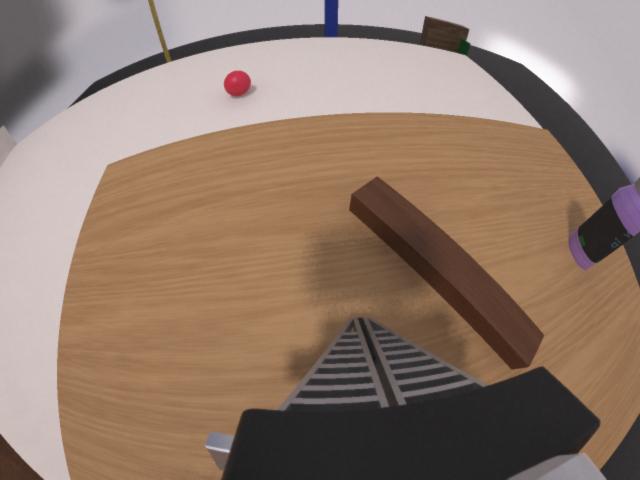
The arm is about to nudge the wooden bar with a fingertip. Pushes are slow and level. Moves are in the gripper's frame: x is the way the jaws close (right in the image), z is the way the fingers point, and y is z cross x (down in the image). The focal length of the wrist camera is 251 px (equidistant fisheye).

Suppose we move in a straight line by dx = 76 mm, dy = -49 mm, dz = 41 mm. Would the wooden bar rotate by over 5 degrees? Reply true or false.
true
